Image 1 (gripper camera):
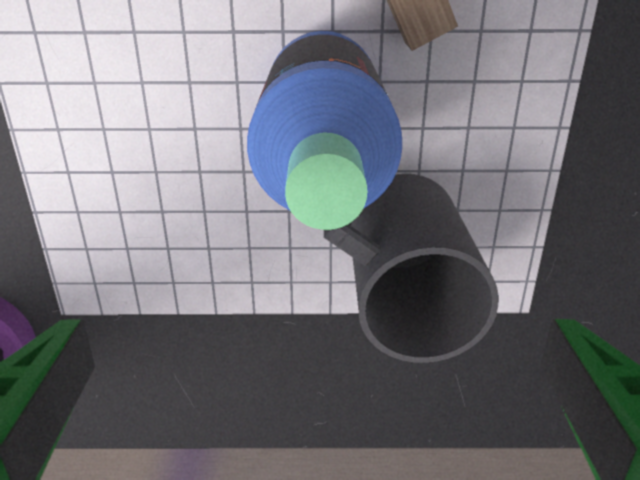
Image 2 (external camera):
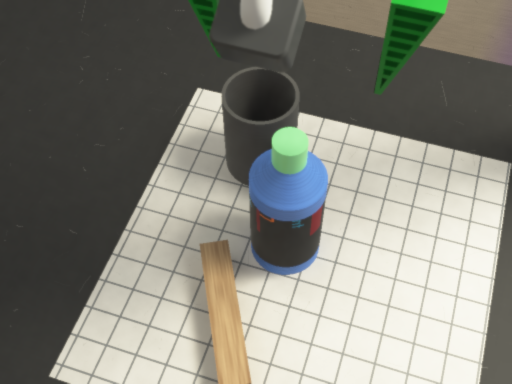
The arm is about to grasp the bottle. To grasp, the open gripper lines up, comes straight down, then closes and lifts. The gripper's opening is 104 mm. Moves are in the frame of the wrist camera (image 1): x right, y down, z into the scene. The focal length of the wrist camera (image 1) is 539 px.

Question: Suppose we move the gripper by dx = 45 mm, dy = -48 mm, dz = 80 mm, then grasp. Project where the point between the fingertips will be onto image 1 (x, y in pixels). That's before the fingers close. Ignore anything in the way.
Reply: (438, 175)

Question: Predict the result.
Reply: A finger hits the bottle on the way in.
